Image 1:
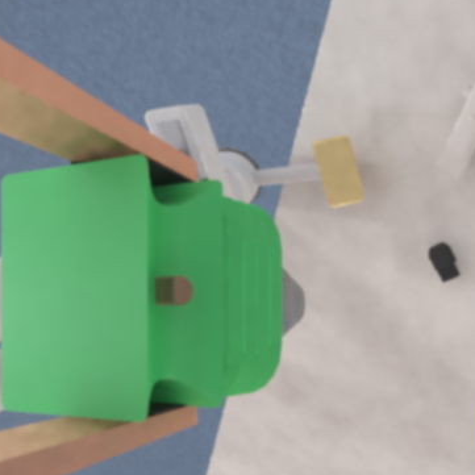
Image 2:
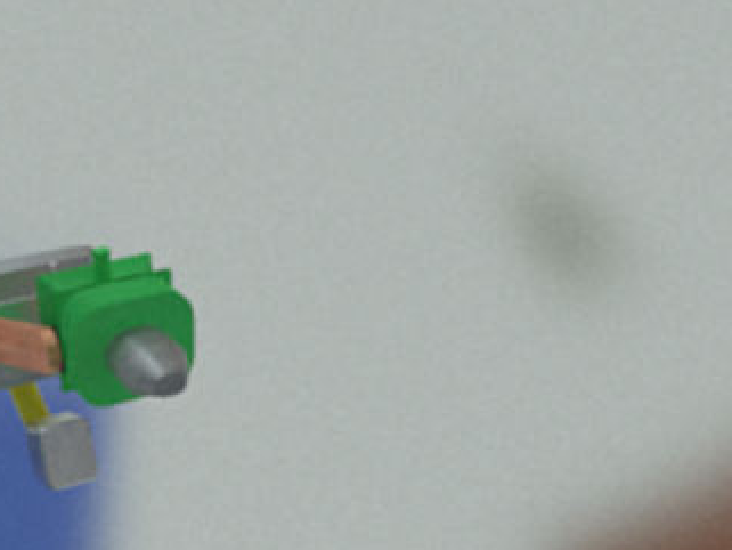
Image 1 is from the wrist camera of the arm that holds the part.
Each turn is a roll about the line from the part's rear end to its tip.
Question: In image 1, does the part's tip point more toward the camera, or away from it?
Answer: Away

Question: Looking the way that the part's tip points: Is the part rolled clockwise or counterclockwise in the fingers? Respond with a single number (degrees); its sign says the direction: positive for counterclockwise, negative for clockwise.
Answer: 0

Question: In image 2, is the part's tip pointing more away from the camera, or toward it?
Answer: Toward
